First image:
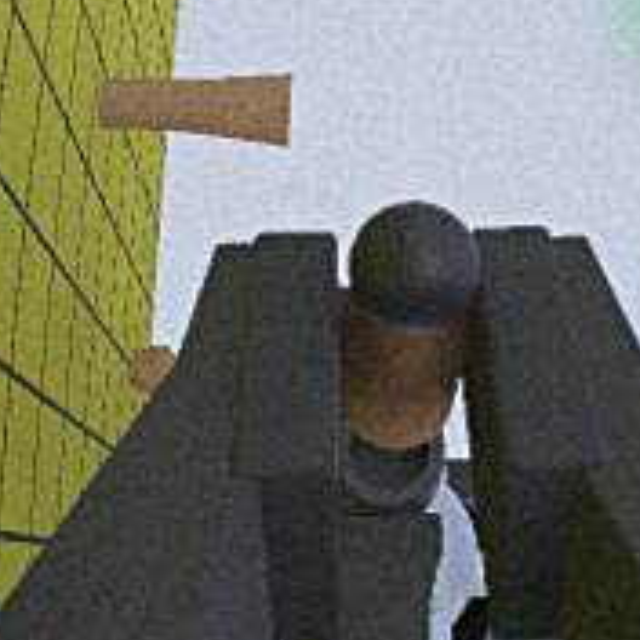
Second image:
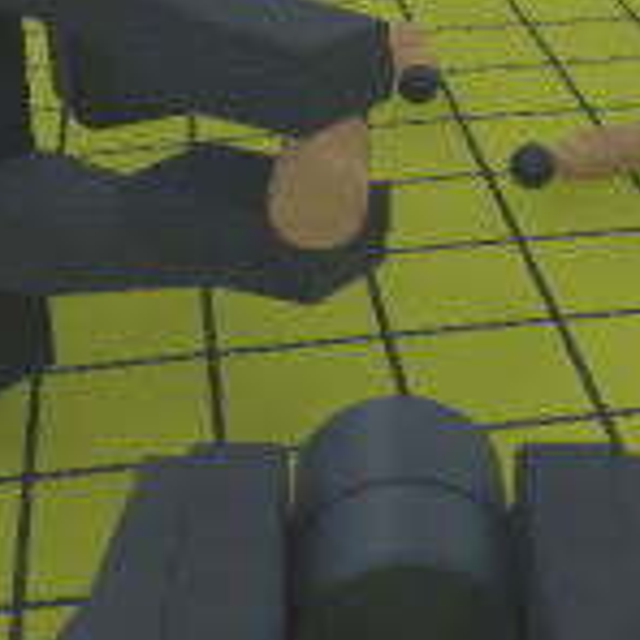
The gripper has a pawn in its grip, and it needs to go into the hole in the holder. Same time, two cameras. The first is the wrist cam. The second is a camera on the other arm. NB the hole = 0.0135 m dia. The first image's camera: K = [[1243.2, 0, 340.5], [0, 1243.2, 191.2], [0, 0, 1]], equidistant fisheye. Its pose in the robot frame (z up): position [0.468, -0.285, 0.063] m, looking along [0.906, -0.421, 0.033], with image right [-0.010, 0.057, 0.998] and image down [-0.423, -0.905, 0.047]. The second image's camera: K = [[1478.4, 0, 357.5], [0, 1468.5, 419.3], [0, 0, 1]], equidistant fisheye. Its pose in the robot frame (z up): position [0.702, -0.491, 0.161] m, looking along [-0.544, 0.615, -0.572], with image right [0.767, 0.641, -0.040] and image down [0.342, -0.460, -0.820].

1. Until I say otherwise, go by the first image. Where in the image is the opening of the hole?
(389, 450)
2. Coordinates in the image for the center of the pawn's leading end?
(397, 395)
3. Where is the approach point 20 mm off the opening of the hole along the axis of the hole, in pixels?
(392, 421)
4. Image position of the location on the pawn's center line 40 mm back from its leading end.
(415, 249)
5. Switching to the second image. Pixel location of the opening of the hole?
(398, 483)
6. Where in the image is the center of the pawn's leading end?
(316, 206)
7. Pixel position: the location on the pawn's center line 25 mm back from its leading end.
(327, 138)
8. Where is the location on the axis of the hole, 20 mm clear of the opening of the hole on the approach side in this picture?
(392, 375)
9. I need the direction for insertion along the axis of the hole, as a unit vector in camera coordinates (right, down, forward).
[0.01, 0.51, -0.86]
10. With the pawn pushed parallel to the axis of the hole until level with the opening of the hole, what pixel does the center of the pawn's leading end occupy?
(303, 488)
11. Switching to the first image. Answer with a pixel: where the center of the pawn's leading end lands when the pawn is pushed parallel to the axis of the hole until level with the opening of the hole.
(388, 500)
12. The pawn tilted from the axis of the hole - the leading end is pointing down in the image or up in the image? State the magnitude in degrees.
Down, 2.7°
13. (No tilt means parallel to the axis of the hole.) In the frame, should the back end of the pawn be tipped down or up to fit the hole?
down
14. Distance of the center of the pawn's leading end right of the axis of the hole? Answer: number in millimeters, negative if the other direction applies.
0
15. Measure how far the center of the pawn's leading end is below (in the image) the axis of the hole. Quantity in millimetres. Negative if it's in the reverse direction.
+9
